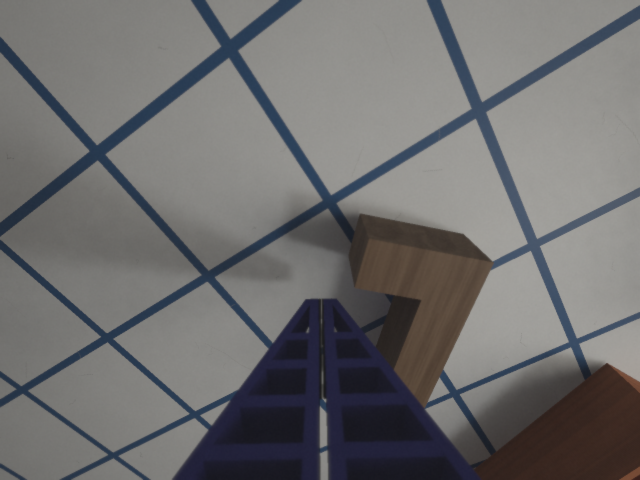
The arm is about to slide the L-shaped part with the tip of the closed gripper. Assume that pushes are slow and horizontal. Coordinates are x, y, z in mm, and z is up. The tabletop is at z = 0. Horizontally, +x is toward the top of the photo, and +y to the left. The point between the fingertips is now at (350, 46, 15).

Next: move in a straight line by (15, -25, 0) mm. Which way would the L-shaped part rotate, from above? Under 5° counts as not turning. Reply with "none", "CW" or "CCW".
CW

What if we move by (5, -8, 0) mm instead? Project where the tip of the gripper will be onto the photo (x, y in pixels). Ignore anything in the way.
(344, 295)

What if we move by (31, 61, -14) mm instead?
(145, 210)

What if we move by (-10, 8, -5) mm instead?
(298, 320)

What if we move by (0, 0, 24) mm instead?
(322, 355)

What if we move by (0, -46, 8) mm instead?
(461, 319)
